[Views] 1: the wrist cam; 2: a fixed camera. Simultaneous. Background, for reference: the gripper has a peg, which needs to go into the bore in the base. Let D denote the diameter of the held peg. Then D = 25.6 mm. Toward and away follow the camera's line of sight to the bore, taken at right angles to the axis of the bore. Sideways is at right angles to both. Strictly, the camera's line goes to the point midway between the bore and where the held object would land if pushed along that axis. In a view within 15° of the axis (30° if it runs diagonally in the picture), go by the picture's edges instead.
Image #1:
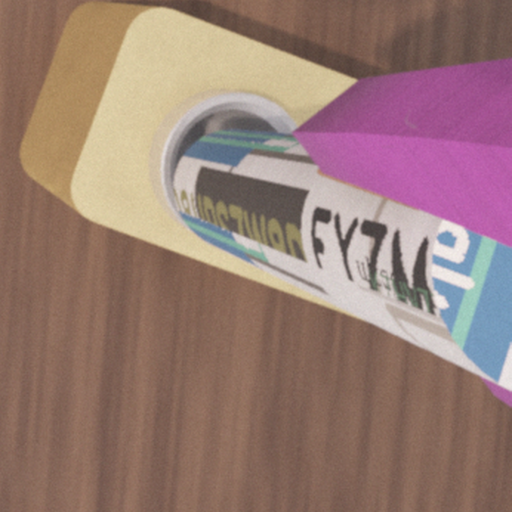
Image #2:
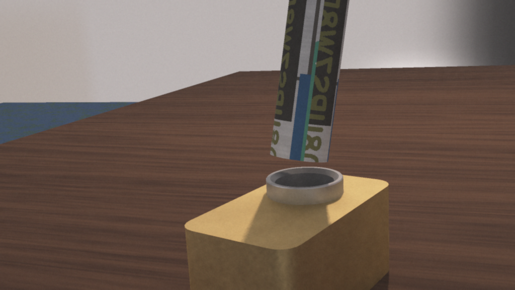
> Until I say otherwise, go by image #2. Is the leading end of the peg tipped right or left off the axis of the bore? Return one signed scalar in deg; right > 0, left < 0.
-9.6

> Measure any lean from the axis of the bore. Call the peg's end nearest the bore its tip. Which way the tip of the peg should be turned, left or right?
It should be turned to the right.

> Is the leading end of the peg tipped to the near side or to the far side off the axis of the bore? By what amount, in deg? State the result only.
near side, 8.2°

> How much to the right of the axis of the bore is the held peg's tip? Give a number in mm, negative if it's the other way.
-2

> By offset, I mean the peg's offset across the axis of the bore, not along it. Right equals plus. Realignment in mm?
2 mm

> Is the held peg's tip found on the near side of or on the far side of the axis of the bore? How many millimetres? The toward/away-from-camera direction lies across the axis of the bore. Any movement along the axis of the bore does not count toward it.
far side, 4 mm

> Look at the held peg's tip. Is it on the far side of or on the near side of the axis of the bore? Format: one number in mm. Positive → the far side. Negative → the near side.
4
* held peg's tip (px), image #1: (236, 190)
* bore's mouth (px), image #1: (236, 169)
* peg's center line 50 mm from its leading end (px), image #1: (336, 217)
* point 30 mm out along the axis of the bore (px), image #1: (316, 202)
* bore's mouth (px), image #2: (304, 176)
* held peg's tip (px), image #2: (299, 157)
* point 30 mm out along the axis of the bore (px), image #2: (301, 108)
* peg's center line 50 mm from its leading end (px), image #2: (313, 42)
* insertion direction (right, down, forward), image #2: [0.06, 0.97, 0.22]
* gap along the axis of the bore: 8 mm
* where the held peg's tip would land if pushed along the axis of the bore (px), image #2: (299, 174)
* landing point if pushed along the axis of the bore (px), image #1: (219, 182)

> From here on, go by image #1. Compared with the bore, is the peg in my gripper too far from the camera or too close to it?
It's too close to the camera.

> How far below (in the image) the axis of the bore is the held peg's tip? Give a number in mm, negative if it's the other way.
4

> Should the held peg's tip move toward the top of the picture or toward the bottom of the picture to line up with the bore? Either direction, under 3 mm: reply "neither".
up
